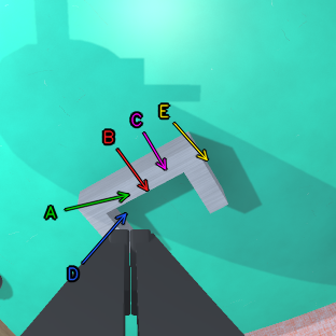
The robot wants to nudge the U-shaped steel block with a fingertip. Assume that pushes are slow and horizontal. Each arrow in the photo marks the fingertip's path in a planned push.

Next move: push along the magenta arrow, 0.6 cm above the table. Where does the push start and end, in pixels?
From [144, 132] to [165, 168]

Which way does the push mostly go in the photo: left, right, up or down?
down

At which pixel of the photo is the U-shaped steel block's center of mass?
[147, 191]

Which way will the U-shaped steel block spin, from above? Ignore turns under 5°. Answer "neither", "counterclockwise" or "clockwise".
clockwise
